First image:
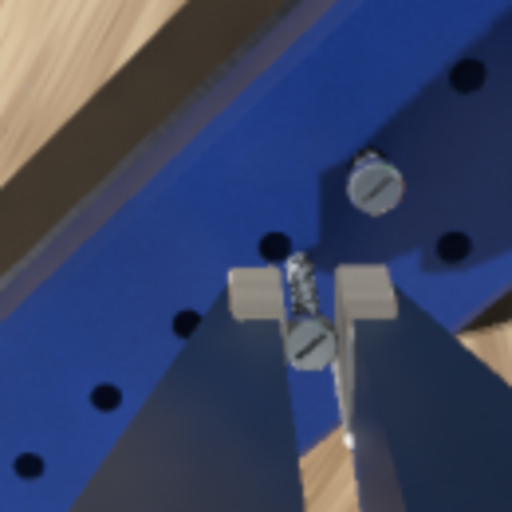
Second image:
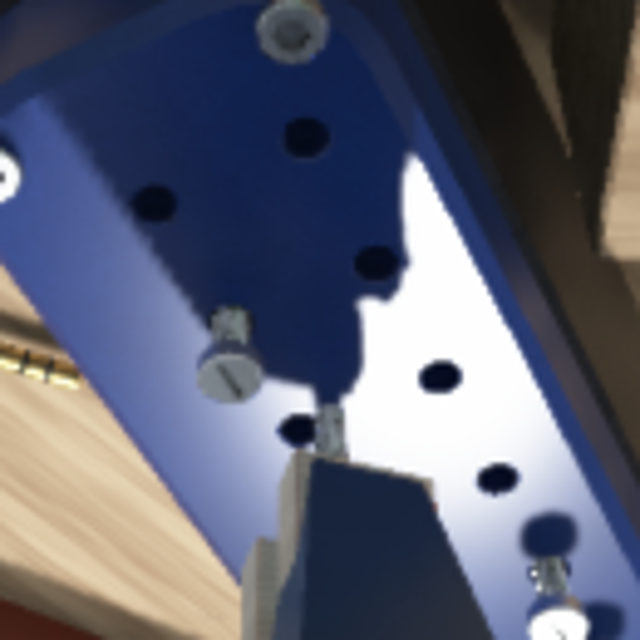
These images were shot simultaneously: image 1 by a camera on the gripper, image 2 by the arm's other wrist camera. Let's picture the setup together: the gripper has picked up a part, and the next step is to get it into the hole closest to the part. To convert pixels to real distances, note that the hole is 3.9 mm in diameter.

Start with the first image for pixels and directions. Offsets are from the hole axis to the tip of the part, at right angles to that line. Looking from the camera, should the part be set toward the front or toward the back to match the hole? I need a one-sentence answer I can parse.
It should be set toward the front.
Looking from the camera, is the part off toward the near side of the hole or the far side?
Far side
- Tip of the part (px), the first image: (299, 265)
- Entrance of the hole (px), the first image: (276, 247)
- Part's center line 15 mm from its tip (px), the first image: (307, 321)
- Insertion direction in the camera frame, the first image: [0.11, -0.41, 0.90]
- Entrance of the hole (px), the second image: (300, 430)
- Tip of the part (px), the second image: (330, 416)
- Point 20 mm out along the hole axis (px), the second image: (303, 584)
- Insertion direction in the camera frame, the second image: [0.04, -0.71, 0.70]
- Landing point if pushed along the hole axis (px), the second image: (330, 415)
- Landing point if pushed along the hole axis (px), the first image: (299, 264)
